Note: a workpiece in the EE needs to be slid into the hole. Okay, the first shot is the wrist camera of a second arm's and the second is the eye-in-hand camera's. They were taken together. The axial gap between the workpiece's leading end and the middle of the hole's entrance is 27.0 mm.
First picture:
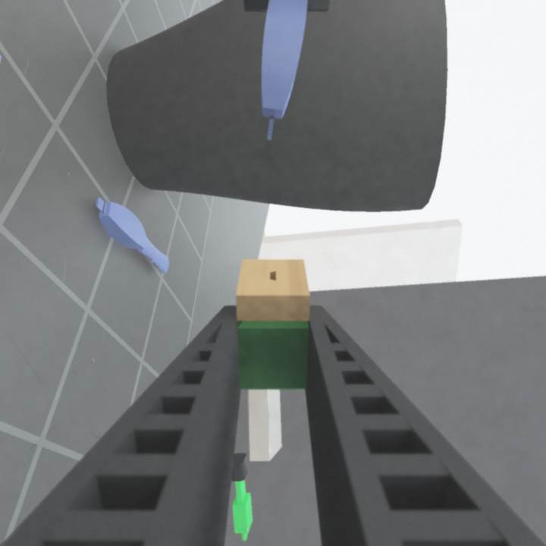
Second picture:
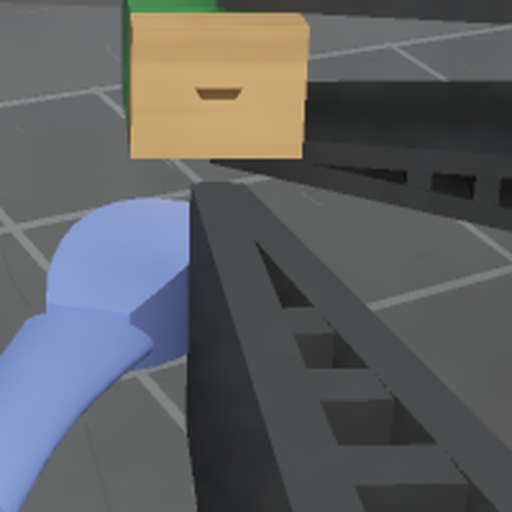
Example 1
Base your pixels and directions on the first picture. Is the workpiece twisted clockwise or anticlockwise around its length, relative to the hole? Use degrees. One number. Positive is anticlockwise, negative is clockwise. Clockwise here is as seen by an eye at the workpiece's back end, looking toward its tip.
1

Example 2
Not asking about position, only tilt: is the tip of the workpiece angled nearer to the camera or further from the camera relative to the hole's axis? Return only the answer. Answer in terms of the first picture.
nearer

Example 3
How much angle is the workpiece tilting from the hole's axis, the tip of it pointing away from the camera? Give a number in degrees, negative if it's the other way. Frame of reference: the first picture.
-20

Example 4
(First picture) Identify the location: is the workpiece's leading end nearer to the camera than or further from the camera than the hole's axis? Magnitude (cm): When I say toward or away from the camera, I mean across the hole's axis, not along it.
0.40 cm further

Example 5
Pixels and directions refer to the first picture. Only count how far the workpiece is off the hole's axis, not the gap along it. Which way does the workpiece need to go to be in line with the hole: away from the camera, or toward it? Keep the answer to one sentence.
It needs to go toward the camera.

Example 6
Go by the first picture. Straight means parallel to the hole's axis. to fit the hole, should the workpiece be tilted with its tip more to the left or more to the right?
right
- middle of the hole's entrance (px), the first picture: (273, 275)
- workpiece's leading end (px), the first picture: (269, 137)
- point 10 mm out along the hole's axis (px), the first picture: (273, 229)
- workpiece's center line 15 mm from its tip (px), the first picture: (280, 56)
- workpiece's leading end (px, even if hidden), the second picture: (205, 211)
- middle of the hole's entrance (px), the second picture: (218, 94)
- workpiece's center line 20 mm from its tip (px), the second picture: (138, 282)
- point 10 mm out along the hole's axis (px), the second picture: (230, 129)
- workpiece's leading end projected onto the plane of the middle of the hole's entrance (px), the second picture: (178, 101)
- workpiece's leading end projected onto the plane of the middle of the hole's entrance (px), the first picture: (269, 267)
